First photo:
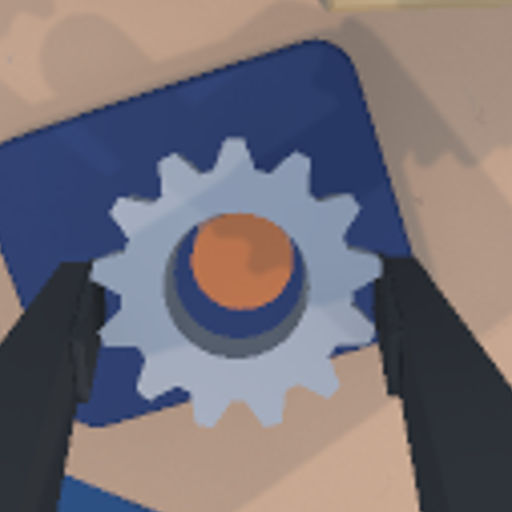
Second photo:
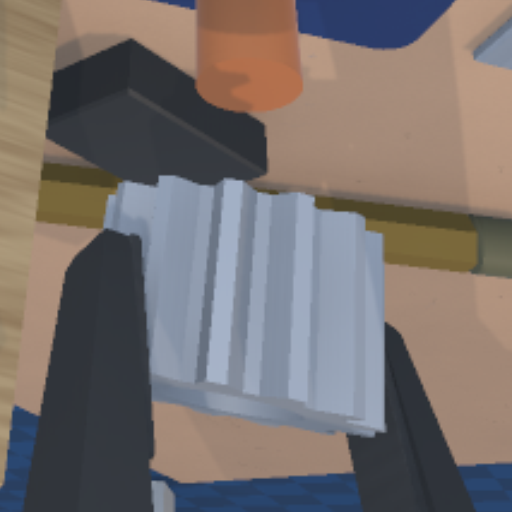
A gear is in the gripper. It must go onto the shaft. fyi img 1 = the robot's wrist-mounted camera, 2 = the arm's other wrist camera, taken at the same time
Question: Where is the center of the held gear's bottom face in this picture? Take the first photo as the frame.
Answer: (238, 273)
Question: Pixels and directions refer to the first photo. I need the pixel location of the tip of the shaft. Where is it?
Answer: (242, 261)
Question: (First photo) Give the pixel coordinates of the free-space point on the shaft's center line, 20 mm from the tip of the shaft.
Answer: (239, 308)
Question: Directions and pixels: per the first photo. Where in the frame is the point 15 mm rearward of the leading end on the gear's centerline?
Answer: (236, 285)
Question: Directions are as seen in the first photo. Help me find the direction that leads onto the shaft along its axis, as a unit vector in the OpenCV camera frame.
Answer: [-0.01, -0.27, 0.96]
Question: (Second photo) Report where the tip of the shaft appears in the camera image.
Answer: (249, 86)
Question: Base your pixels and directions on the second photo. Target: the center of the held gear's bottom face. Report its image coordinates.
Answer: (242, 220)
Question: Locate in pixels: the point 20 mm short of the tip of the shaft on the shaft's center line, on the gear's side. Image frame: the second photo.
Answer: (258, 272)
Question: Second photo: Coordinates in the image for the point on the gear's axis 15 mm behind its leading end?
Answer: (229, 388)
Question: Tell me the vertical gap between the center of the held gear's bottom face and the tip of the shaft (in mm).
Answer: 14 mm
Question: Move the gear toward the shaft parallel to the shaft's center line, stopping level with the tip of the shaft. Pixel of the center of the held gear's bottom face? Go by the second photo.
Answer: (237, 94)
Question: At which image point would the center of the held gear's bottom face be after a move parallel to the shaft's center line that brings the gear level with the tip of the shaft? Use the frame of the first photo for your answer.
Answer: (241, 243)
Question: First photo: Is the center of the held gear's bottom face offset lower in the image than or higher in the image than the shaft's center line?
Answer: Higher
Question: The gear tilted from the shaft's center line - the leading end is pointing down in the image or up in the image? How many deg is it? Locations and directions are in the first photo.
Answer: Down, 11.0°
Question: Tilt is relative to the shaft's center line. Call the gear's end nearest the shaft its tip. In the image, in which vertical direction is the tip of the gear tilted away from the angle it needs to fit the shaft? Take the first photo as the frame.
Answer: Down
